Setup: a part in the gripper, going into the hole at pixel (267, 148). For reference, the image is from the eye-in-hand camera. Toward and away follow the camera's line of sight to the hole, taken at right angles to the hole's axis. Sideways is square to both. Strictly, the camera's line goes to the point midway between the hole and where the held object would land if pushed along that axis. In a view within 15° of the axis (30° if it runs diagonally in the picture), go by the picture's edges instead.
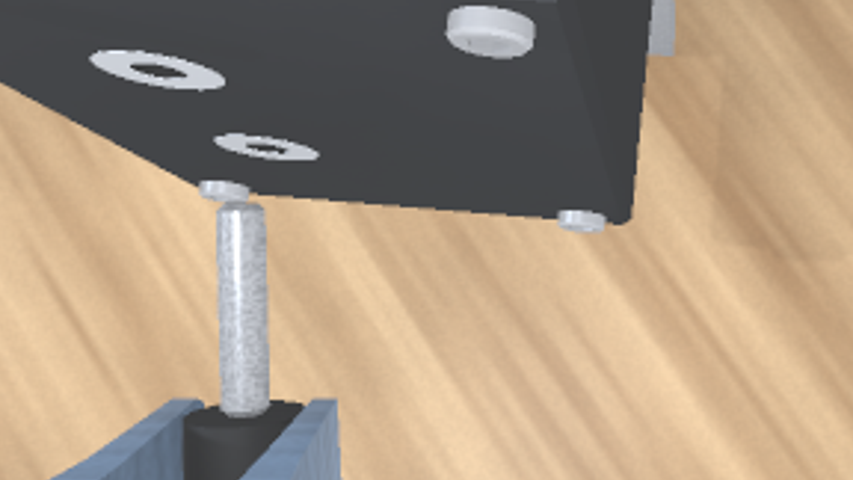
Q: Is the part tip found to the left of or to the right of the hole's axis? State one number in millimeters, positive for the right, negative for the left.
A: -1.5

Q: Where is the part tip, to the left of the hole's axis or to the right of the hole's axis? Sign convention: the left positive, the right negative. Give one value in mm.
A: 1.5

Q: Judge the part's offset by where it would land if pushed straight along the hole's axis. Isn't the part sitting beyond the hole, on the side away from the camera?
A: No

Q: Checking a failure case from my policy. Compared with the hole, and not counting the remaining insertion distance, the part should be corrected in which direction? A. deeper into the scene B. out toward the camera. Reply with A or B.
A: A

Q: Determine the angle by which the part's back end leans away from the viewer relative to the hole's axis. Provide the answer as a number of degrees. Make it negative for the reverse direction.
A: 12

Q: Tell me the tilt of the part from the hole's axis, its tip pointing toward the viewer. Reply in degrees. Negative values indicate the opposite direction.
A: 12

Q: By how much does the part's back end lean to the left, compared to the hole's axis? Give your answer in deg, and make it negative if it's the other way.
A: -10
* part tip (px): [240, 203]
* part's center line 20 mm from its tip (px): [246, 436]
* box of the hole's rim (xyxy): [244, 142, 289, 153]
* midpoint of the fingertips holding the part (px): [263, 439]
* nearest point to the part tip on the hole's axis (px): [253, 232]
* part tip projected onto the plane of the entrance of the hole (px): [256, 106]
